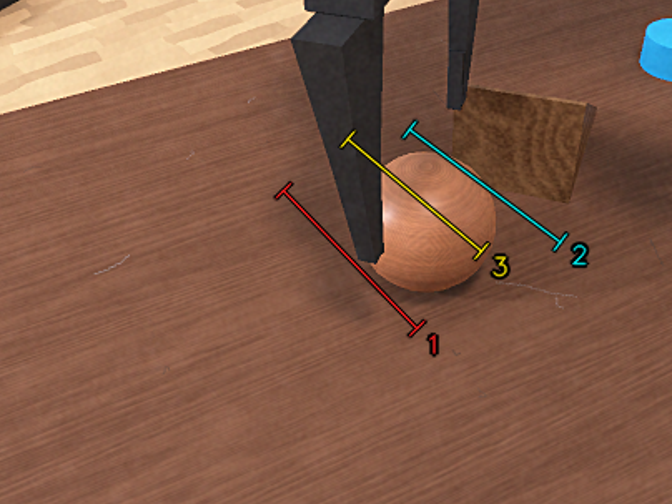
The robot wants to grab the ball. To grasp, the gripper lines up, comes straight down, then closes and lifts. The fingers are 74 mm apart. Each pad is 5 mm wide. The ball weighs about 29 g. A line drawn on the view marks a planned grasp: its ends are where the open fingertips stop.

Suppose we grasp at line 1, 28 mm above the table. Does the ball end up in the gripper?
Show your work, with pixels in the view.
Open fingertips: (283, 190) and (416, 328)
Way in: clear.
Between the pads: nothing. They close 8 mm to the side of it.
Answer: No.
